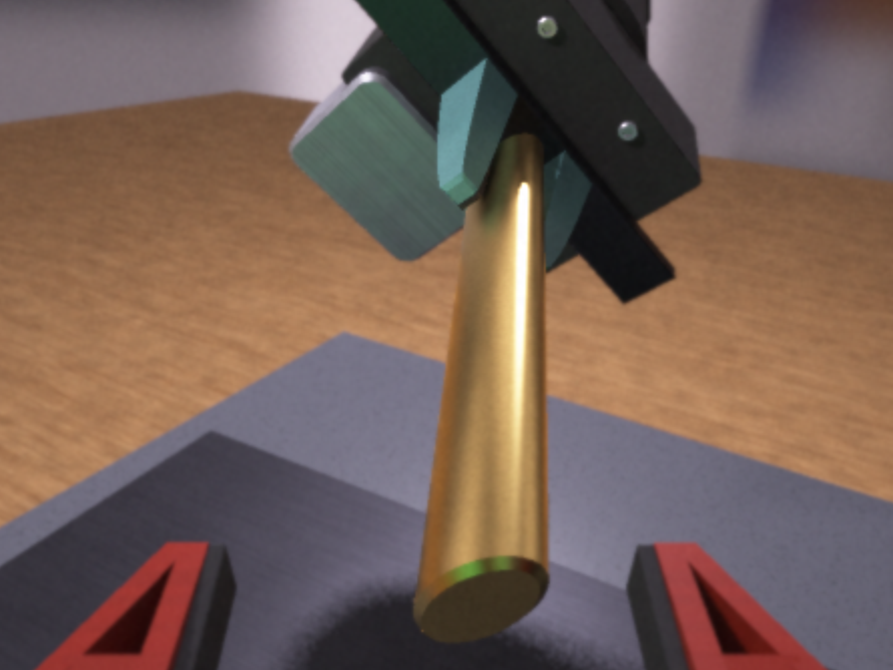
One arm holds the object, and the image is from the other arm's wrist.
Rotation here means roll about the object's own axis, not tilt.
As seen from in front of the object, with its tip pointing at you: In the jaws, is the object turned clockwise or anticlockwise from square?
Anticlockwise
